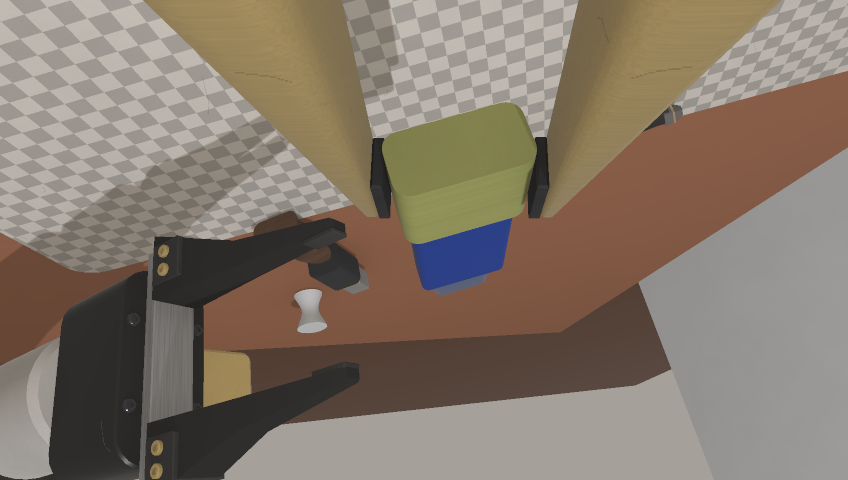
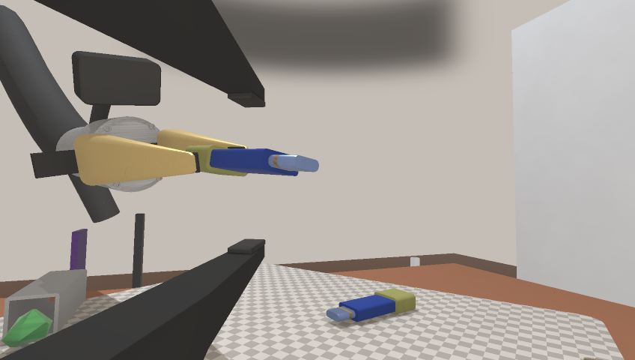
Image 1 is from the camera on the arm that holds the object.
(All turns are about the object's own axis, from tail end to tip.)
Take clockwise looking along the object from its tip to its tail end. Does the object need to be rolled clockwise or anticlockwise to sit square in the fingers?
anticlockwise

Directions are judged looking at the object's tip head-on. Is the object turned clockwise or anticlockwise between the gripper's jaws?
clockwise
